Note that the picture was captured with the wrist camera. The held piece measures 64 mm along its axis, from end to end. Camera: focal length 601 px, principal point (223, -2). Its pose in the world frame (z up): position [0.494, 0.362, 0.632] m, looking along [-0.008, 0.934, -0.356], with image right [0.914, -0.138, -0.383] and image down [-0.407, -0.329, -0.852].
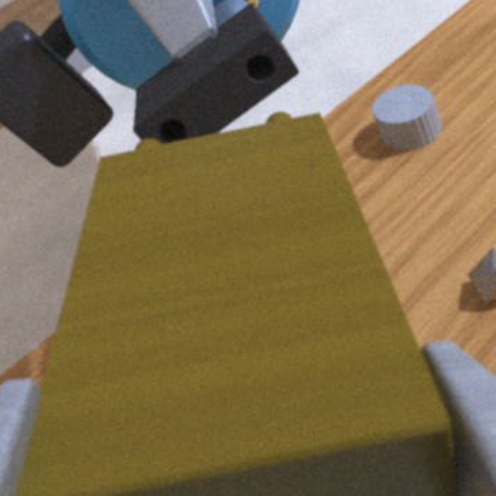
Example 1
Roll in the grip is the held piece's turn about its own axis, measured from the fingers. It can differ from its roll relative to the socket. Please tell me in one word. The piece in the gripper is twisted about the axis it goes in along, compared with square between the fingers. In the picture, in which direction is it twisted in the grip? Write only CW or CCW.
CCW
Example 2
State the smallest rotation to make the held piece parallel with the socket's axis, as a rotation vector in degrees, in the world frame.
[-1, 0, 4]
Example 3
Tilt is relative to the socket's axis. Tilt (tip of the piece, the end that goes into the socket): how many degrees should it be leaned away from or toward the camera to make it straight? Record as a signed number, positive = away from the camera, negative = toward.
2°
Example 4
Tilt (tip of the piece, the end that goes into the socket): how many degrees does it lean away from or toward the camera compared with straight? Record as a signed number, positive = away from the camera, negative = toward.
-2°
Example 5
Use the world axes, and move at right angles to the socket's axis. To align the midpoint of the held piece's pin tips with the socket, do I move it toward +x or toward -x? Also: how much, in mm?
+x, 1.0 mm
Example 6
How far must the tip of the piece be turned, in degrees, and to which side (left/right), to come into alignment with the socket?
4 degrees, left
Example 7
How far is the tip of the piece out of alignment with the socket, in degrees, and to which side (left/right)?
4 degrees, right
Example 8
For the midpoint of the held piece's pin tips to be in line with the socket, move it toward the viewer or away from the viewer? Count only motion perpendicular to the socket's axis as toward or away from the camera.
away
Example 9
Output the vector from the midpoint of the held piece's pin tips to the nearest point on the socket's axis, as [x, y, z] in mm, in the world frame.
[1.0, -0.3, -4.2]
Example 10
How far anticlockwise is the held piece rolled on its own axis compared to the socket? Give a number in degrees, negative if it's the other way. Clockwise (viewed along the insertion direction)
-25
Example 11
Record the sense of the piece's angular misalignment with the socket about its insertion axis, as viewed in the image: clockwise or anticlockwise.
clockwise
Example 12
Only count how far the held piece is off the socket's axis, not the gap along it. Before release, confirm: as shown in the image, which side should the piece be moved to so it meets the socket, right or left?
Right
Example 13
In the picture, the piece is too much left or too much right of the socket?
Too much left
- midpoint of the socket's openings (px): (216, 101)
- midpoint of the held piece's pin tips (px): (214, 136)
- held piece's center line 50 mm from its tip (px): (231, 371)
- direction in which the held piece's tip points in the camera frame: [-0.05, -0.30, 0.95]
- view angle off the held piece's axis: 31°
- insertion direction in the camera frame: [-0.11, -0.26, 0.96]
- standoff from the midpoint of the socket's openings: 23.0 mm
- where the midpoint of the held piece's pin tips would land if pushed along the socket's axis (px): (204, 87)
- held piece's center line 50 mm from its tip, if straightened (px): (256, 353)
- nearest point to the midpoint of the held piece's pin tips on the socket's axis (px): (227, 151)
